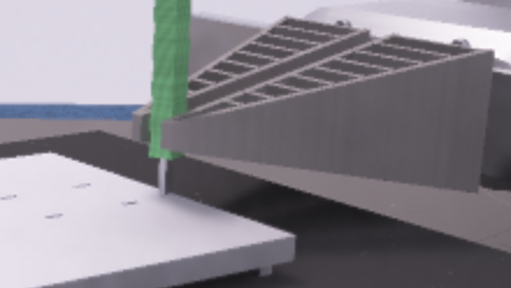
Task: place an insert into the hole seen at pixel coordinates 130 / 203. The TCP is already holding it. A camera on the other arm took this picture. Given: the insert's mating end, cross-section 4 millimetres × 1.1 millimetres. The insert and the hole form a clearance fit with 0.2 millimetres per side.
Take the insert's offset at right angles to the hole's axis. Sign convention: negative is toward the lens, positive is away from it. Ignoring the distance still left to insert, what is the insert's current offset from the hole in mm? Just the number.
7.6

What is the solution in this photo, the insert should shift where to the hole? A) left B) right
A
